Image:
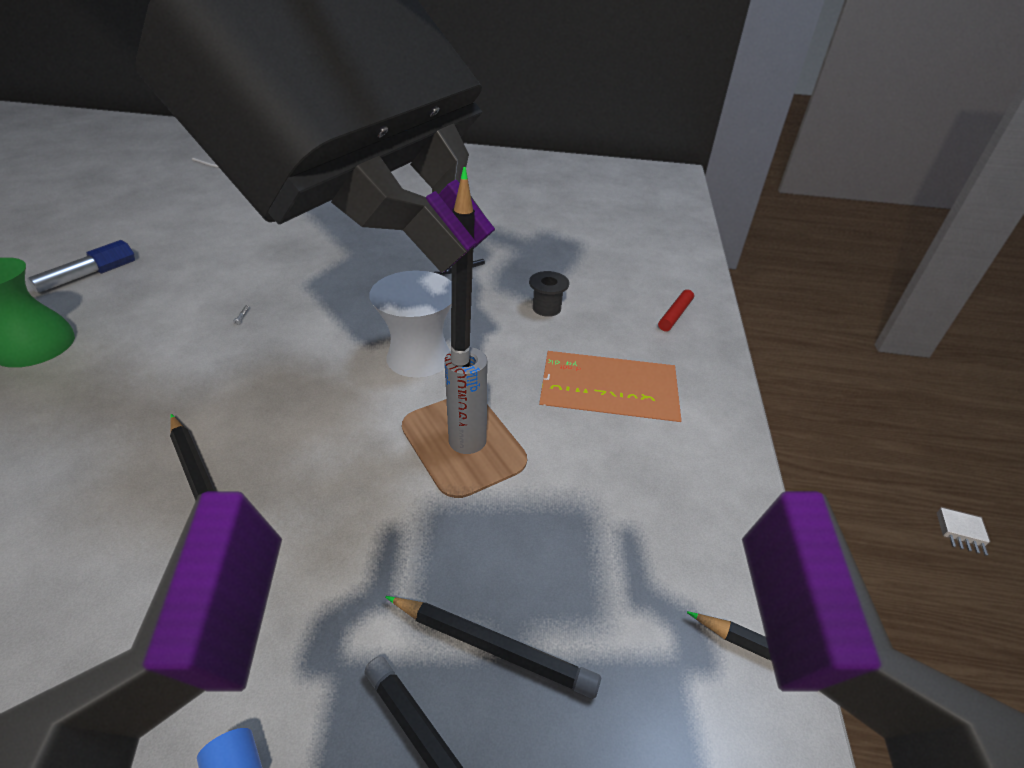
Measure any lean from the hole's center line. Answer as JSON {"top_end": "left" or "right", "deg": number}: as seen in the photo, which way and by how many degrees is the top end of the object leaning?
{"top_end": "right", "deg": 2}

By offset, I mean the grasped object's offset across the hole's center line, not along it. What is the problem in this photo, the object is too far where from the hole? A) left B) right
A

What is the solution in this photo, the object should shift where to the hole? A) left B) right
B

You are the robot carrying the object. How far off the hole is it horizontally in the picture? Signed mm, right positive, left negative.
-3 mm

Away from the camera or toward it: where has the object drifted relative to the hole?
Toward it

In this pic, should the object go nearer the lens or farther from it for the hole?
Farther
